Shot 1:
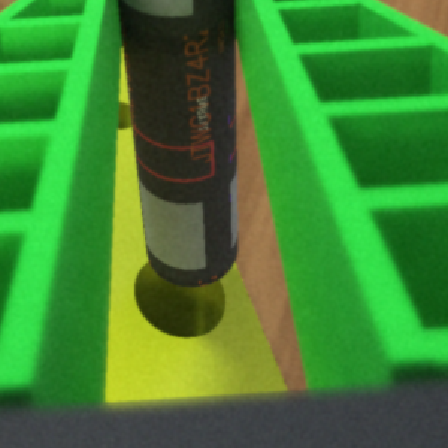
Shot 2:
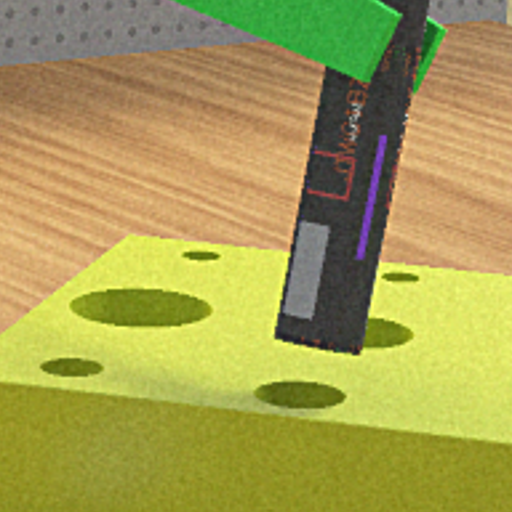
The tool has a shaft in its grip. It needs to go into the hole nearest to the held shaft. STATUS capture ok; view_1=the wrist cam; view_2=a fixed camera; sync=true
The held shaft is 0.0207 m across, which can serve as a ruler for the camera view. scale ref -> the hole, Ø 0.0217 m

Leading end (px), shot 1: x=192, y=247
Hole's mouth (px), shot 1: x=180, y=294
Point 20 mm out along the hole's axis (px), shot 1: x=200, y=241
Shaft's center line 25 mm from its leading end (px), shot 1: x=187, y=173
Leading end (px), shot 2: x=317, y=346
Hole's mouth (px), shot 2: x=300, y=394
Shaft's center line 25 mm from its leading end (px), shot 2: x=337, y=240
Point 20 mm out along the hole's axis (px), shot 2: x=304, y=312
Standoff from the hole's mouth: 13 mm
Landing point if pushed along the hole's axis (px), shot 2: x=314, y=398
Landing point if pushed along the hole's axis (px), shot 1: x=179, y=279

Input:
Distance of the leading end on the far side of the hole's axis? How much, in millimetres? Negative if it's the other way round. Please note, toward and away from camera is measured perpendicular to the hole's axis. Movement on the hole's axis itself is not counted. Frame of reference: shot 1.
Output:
4

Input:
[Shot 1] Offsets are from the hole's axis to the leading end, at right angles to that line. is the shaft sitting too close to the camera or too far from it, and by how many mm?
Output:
too far from the camera, 4 mm

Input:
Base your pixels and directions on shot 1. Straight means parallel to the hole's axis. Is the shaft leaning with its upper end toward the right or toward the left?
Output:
Its upper end is leaning toward the left.

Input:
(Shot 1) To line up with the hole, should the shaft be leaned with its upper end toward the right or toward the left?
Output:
Its upper end should be leaned toward the right.

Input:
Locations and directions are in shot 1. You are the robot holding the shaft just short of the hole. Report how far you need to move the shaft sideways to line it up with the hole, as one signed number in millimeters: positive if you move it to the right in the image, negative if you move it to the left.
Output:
+1 mm

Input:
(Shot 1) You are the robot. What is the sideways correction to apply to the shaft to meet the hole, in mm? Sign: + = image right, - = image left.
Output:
+1 mm
